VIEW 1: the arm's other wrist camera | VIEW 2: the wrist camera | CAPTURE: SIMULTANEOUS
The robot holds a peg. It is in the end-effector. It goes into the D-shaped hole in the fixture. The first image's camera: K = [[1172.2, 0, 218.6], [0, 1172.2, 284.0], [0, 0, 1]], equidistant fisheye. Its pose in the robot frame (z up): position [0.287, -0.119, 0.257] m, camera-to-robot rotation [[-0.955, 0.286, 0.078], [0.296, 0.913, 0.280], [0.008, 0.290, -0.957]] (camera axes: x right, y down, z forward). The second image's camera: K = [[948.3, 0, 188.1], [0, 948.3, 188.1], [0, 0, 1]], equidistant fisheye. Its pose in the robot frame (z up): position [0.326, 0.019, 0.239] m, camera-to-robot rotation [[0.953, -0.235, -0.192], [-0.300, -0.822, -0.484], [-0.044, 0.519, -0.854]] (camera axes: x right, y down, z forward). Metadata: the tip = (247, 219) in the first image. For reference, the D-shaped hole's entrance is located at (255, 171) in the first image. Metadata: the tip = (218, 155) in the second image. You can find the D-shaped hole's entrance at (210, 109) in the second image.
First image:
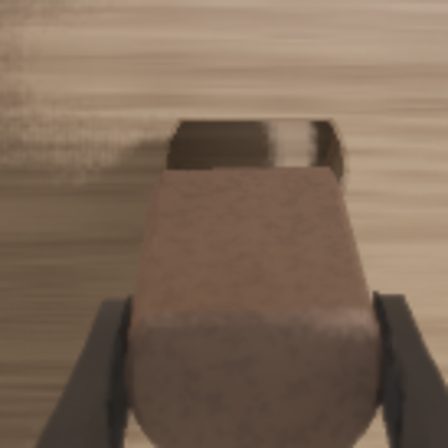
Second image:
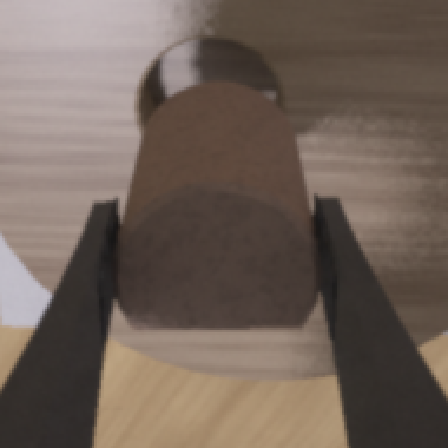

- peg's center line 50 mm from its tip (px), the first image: (254, 363)
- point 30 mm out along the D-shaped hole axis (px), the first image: (261, 232)
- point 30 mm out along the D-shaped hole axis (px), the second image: (207, 154)
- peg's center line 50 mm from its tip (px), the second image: (216, 267)
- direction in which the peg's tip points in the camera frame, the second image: [0.03, -0.39, 0.92]
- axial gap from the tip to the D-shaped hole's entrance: 27.4 mm
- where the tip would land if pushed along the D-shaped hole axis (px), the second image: (220, 114)
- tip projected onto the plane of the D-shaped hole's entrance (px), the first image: (242, 165)
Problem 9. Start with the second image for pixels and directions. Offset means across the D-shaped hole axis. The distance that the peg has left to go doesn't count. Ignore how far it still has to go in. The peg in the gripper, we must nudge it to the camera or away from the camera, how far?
To the camera, 1.2 mm.
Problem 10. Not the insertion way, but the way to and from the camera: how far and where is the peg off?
1.2 mm too far from the camera
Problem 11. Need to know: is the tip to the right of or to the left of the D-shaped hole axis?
right
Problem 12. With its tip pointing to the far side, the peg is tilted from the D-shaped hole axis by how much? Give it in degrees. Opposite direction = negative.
0
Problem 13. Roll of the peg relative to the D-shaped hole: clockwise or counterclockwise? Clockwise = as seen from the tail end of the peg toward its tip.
counterclockwise
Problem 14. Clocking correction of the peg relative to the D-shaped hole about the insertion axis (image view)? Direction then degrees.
CW 2 deg
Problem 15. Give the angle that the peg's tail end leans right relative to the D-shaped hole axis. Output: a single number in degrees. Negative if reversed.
1
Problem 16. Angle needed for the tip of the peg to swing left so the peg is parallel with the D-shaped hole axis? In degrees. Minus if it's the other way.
-1
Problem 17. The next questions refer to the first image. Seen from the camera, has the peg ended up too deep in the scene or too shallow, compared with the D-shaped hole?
Too shallow
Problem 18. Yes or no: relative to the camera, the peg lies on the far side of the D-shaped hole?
No
